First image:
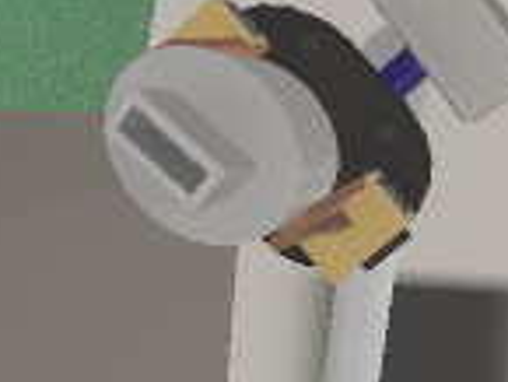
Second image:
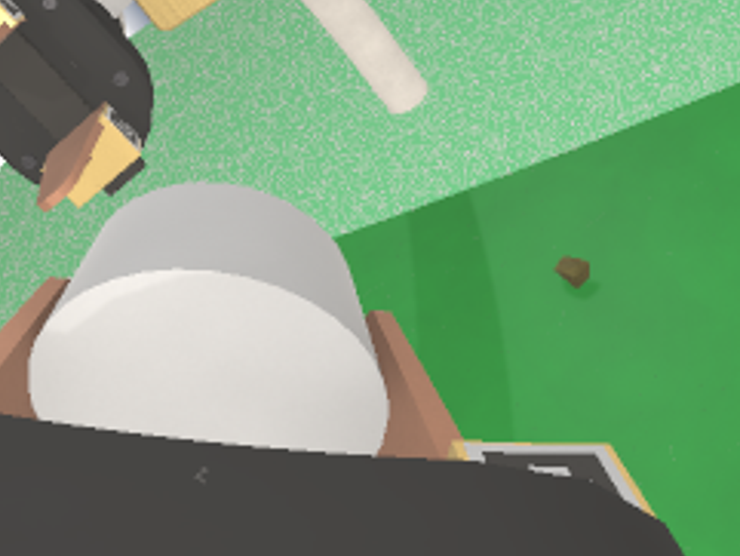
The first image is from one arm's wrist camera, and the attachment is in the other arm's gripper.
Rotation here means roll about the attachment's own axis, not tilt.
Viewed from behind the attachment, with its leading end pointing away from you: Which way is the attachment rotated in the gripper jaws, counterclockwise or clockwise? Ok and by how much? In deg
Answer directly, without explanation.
Clockwise, 8 degrees
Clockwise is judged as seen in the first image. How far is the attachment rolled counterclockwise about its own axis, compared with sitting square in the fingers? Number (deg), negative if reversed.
+8
